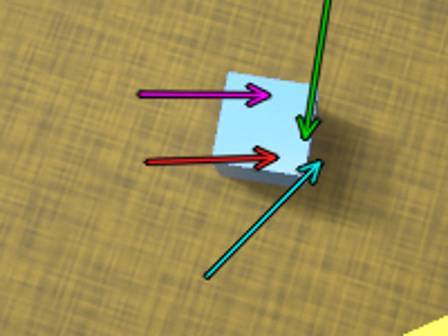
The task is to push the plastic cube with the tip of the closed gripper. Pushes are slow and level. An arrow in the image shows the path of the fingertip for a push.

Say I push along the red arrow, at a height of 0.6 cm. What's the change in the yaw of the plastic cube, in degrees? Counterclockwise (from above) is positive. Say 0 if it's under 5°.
42
